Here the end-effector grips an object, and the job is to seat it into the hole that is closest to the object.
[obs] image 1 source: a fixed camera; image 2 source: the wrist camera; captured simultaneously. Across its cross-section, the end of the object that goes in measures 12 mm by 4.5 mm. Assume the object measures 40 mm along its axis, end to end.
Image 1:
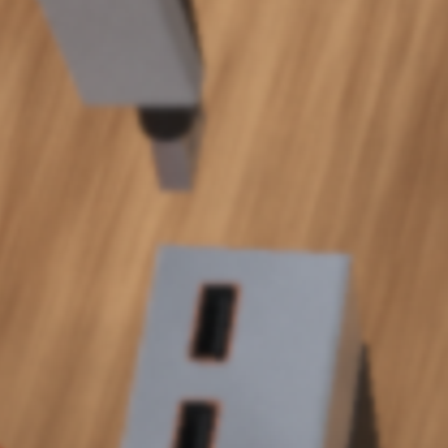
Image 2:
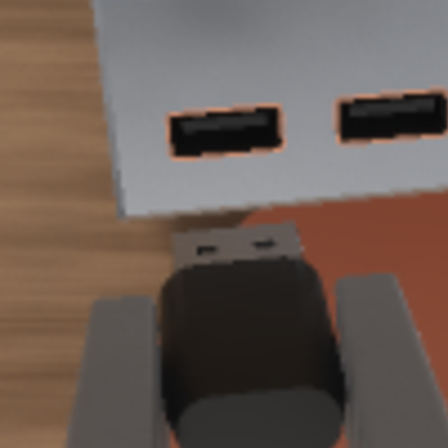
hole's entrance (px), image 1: (214, 322)
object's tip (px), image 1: (183, 154)
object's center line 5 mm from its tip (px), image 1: (178, 131)
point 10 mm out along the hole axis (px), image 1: (206, 279)
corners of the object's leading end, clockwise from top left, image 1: (172, 116), (207, 117), (193, 193), (158, 191)
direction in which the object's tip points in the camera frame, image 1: [0.04, 0.60, 0.80]
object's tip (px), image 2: (234, 248)
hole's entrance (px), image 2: (225, 132)
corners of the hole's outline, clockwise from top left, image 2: (168, 116), (278, 106), (282, 148), (172, 158)
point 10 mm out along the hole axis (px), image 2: (227, 159)
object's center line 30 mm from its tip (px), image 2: (252, 376)
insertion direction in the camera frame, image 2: [-0.07, -0.35, 0.93]
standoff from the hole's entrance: 37.1 mm
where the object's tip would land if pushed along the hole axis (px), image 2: (225, 134)
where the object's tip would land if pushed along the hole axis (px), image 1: (212, 322)
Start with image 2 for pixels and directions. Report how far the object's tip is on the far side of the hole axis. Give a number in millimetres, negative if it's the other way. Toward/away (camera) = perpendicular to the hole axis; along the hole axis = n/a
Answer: 0.2
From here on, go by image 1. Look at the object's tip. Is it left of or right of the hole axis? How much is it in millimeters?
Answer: left, 0.2 mm
